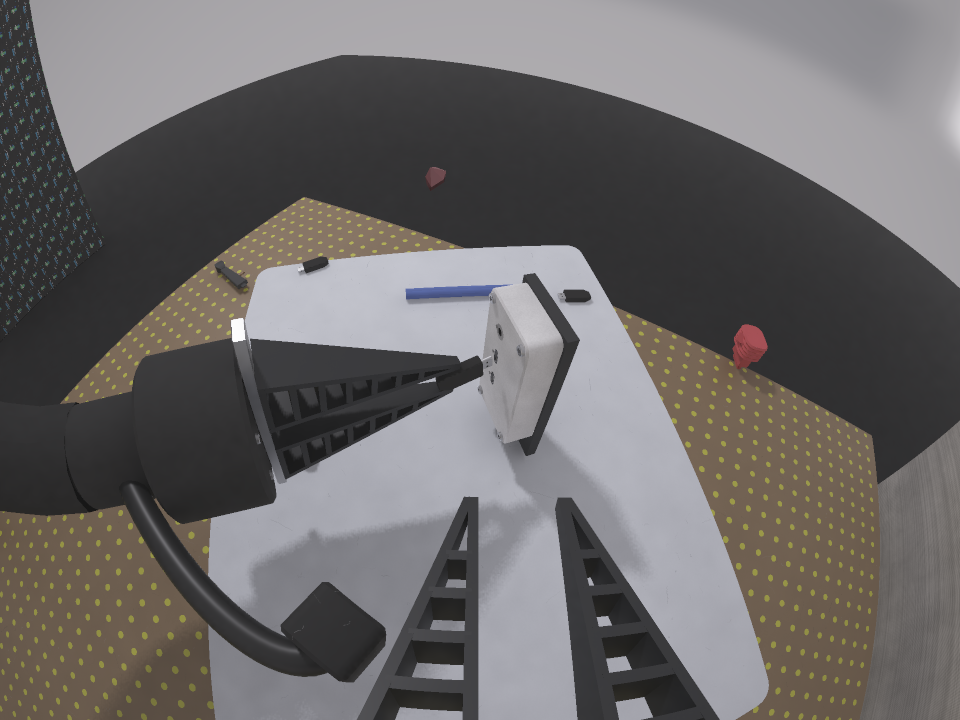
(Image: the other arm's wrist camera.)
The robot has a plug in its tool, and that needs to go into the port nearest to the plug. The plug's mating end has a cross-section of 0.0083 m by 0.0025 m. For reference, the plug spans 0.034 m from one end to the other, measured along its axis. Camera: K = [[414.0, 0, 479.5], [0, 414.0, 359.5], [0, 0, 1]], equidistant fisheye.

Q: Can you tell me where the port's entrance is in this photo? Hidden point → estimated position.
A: (495, 356)
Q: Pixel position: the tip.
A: (491, 360)
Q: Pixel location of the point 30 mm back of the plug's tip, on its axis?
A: (443, 381)
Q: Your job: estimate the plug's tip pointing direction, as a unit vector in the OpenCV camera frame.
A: [0.89, -0.39, 0.24]
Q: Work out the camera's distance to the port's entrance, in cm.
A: 24.1 cm
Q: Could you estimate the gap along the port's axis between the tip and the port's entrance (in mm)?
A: 4.3 mm
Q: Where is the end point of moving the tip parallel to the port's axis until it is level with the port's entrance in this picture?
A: (498, 358)
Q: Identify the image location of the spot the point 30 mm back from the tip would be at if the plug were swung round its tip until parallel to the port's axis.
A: (440, 372)
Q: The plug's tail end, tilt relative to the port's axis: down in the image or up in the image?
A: down
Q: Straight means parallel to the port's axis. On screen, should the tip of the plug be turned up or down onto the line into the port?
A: down
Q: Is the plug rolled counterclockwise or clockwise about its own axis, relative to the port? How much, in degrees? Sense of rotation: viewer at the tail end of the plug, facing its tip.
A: Hard to tell from this view: probably between 24° clockwise and 8° counterclockwise. A closer look or another angle would help.
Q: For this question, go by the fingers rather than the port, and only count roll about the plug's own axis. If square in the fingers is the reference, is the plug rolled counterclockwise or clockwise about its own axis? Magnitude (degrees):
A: Can't tell exactly from this view: probably between 7° clockwise and 25° counterclockwise. I'd look again from closer, or from another side.
